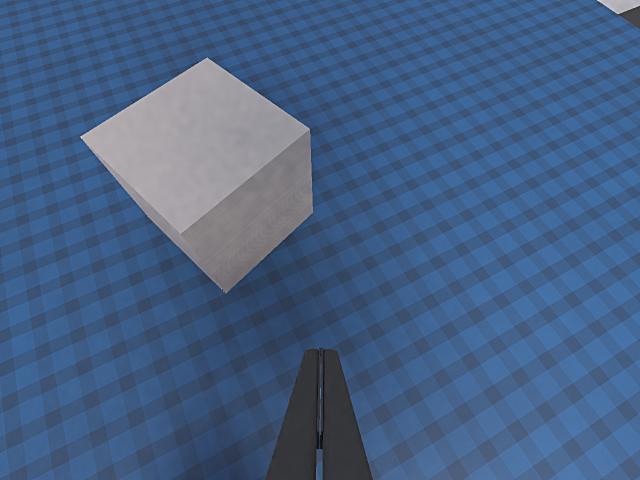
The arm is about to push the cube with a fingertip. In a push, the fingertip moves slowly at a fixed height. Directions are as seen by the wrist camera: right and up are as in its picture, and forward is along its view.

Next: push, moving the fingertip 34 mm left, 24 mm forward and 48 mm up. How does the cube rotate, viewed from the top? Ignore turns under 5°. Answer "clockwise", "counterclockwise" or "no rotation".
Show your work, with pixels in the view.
The push goes from [321, 355] to [236, 216].
In the view, it goes mostly up.
The center of mass is at [216, 181].
The push's line passes through the center of mass.
Pushing up, through the center of mass, slides it with almost no turn.
Answer: no rotation

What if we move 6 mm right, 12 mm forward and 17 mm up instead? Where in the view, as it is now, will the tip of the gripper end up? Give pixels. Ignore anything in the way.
[336, 297]
